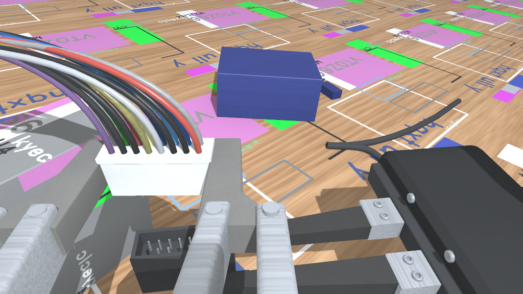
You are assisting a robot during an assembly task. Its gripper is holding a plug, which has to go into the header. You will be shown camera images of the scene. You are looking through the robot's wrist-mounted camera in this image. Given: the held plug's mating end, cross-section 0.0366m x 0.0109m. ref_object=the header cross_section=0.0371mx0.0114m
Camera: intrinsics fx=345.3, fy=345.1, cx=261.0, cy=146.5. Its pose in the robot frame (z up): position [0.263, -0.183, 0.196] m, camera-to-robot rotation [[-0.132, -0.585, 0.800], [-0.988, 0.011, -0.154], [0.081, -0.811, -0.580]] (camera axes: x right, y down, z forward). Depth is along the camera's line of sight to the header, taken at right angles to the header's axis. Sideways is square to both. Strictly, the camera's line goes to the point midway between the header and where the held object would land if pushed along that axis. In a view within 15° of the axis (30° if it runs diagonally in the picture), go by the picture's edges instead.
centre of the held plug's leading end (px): (166, 185)
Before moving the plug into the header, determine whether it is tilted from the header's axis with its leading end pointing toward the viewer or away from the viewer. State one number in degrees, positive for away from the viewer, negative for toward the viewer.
3
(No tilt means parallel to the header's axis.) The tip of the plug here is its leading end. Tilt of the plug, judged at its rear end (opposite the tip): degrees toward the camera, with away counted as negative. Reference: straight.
3°
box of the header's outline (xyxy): [134, 224, 229, 256]
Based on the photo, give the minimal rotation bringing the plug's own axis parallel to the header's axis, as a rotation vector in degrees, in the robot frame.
[0, 3, 0]
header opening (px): (183, 239)
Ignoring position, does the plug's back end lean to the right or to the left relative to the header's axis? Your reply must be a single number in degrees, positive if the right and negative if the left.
-1
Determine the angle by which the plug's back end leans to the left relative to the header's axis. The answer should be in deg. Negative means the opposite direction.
1
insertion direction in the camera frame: [0.01, 0.80, 0.60]
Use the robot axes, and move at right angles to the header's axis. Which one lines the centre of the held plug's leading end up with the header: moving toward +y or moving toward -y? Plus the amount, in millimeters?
-y, 2.8 mm
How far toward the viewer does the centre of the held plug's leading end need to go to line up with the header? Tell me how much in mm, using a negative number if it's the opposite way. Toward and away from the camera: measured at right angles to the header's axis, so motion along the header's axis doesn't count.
5.2
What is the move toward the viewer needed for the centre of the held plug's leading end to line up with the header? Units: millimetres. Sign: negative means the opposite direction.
5.2
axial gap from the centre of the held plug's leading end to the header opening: 26.5 mm
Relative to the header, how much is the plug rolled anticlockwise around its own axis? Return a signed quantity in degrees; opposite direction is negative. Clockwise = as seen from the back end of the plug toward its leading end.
-7
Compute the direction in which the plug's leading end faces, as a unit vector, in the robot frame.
[0.06, -0.09, -0.99]
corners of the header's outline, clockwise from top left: (139, 233), (228, 224), (229, 246), (134, 256)
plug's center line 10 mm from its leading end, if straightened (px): (161, 164)
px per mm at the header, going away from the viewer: 1.9
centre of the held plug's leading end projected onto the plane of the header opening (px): (177, 231)
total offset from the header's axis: 5.5 mm
